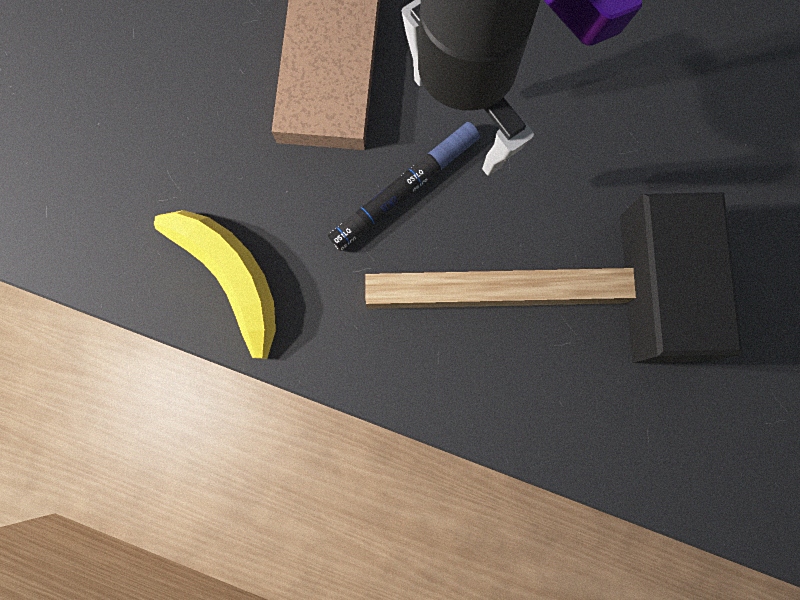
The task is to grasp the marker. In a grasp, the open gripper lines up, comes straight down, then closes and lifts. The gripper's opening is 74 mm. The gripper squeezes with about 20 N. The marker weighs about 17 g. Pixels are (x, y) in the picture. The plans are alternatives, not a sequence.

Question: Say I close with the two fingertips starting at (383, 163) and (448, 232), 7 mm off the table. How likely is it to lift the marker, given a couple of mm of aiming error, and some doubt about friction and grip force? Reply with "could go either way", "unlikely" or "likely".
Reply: likely

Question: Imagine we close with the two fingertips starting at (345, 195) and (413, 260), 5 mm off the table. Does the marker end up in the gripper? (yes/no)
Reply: yes

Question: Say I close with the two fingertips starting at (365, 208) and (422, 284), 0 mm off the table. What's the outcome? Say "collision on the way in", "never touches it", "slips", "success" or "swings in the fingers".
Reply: collision on the way in

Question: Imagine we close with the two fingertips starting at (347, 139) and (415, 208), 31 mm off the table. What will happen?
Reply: The fingers miss it, and close on air.

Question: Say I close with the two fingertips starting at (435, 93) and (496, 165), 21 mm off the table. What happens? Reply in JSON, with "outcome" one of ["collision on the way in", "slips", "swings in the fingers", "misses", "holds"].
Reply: {"outcome": "misses"}

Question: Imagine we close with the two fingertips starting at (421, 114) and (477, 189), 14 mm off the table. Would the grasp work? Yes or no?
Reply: No
